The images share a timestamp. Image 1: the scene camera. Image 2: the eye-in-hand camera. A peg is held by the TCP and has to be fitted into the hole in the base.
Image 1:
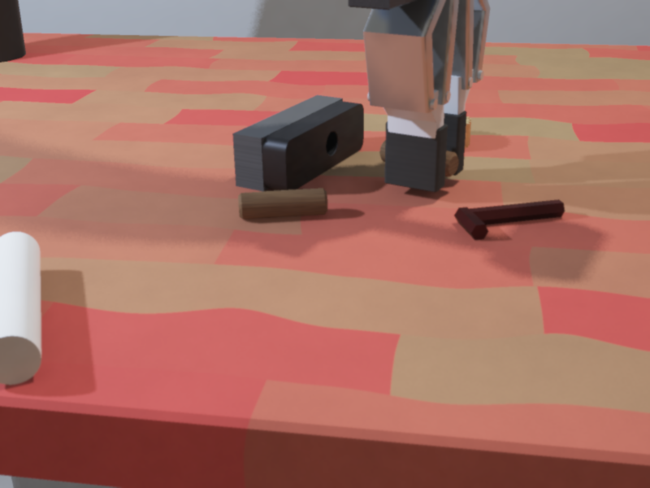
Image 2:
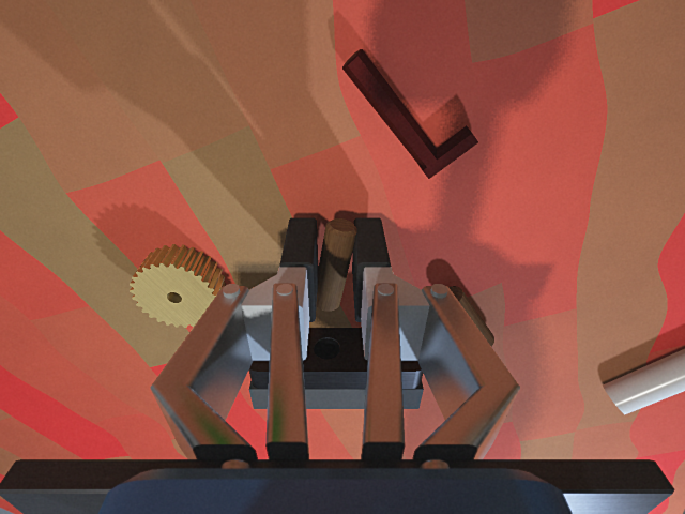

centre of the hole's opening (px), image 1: (332, 143)
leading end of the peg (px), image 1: (384, 149)
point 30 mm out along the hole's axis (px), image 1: (386, 151)
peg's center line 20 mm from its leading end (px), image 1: (419, 157)
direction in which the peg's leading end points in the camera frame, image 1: [-0.78, -0.25, 0.57]
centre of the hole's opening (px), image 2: (327, 347)
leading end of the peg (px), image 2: (326, 303)
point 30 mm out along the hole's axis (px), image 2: (326, 300)
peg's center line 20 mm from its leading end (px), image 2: (333, 265)
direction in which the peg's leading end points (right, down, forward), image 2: [-0.17, 0.80, 0.58]
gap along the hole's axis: 29.3 mm
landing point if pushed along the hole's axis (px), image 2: (326, 349)
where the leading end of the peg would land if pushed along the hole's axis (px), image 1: (332, 141)
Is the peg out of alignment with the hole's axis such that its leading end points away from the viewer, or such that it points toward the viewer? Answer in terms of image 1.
away
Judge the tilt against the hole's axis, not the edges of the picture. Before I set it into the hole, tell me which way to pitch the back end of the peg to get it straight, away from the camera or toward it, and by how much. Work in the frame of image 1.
Away from the camera by 9°
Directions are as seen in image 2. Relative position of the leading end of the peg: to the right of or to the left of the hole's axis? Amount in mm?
0.0 mm
